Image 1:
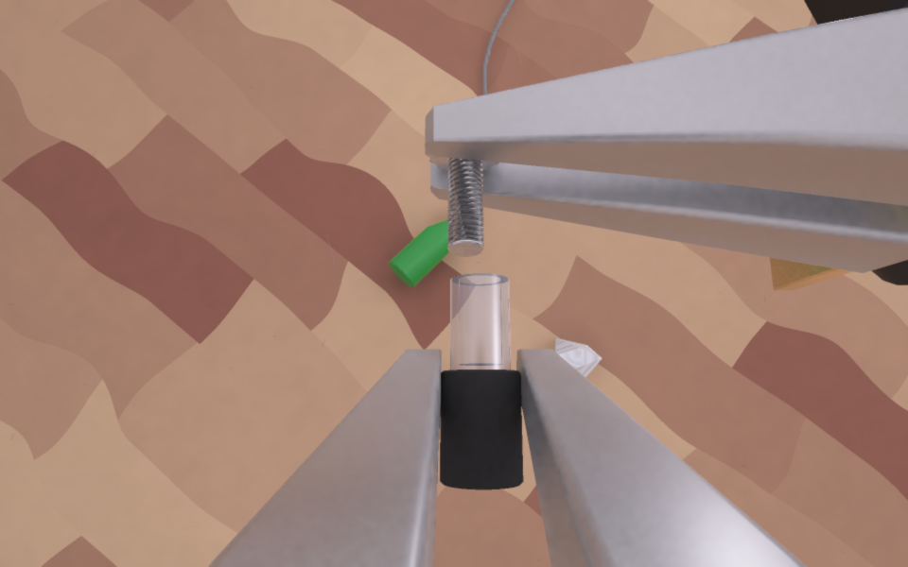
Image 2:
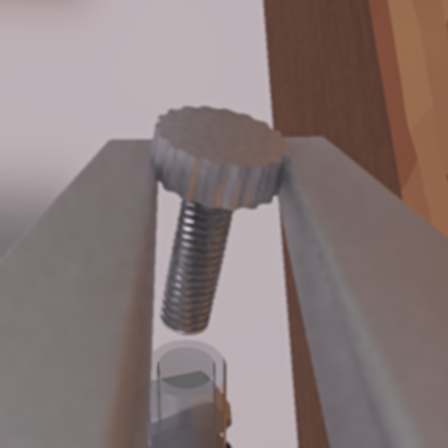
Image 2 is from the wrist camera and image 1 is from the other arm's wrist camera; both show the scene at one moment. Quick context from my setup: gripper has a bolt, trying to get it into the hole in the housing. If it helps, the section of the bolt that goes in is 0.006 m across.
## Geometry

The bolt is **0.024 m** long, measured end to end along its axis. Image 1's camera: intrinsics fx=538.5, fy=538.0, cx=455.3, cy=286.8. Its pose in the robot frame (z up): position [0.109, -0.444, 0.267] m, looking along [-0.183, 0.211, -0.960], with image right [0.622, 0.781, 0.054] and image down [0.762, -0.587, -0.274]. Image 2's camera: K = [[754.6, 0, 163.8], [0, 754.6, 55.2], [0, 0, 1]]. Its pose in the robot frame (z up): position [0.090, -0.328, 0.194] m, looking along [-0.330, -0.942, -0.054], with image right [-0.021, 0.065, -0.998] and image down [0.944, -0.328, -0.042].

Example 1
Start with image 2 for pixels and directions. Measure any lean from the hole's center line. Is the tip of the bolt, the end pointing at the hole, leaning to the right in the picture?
No

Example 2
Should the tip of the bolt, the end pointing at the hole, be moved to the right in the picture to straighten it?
Yes

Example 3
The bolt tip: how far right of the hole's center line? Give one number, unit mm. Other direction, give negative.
-0.2

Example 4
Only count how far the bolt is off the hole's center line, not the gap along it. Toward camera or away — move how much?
2.2 mm toward the camera.

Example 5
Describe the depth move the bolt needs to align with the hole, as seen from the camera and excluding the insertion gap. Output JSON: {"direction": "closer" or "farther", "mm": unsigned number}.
{"direction": "closer", "mm": 2.2}
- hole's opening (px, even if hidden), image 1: (479, 279)
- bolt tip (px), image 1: (465, 249)
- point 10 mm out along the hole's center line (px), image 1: (479, 220)
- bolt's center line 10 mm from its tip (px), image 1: (465, 196)
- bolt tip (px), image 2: (184, 319)
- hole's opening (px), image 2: (186, 367)
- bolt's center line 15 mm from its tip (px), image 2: (207, 207)
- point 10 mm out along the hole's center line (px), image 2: (185, 294)
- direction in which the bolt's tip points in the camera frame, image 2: [-0.16, 0.93, 0.33]
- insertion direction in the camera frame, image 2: [0.02, 0.94, 0.33]
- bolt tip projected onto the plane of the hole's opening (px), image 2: (184, 353)
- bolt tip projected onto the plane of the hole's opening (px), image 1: (466, 279)
